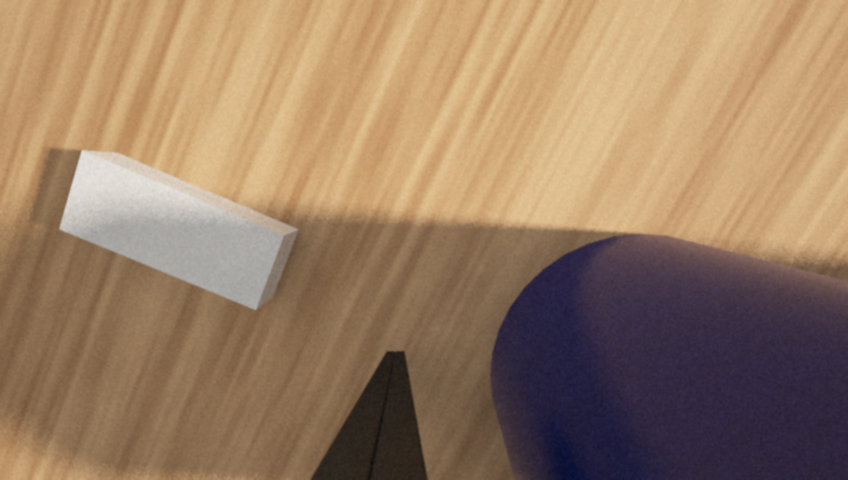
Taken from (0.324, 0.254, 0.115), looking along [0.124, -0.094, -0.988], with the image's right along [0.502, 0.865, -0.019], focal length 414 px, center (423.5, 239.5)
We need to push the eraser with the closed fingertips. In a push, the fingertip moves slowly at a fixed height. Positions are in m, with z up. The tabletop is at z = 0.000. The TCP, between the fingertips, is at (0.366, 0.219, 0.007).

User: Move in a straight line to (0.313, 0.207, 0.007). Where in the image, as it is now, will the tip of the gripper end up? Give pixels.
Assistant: (257, 232)

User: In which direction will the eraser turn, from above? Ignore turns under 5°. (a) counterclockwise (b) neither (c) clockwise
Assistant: a
